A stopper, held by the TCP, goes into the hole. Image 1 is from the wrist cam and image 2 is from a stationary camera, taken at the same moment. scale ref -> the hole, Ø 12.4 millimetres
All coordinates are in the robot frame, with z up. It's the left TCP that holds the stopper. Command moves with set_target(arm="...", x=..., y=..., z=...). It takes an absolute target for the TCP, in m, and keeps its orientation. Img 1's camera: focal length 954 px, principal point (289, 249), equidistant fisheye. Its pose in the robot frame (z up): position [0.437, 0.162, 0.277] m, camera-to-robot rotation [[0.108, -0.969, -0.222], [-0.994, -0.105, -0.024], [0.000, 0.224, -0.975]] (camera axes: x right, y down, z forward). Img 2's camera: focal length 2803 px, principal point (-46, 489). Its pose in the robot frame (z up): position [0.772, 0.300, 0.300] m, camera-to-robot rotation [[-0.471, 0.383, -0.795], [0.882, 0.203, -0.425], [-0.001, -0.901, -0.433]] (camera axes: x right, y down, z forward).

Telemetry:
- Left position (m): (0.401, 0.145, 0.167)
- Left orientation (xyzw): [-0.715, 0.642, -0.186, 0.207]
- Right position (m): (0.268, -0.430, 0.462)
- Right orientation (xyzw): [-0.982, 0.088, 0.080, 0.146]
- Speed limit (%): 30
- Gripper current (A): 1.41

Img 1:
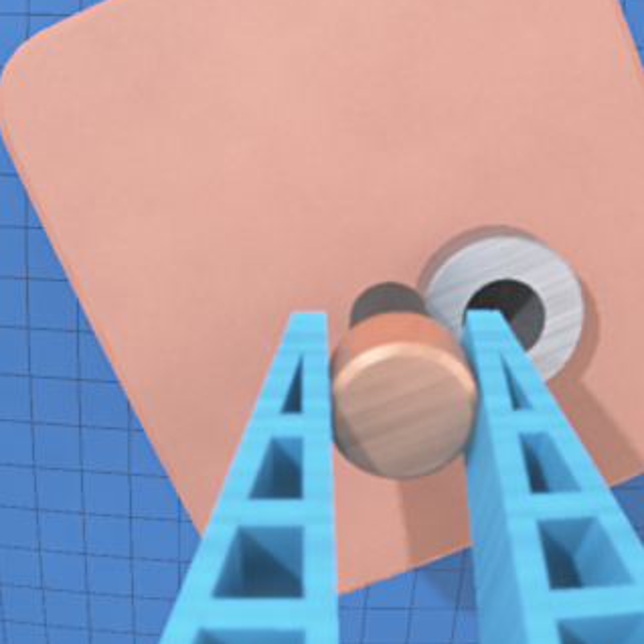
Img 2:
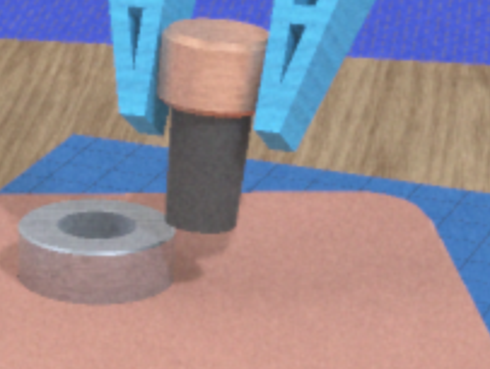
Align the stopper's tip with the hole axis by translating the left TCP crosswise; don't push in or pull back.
set_target(arm="left", x=0.402, y=0.128, z=0.167)
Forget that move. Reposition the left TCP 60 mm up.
set_target(arm="left", x=0.401, y=0.145, z=0.227)
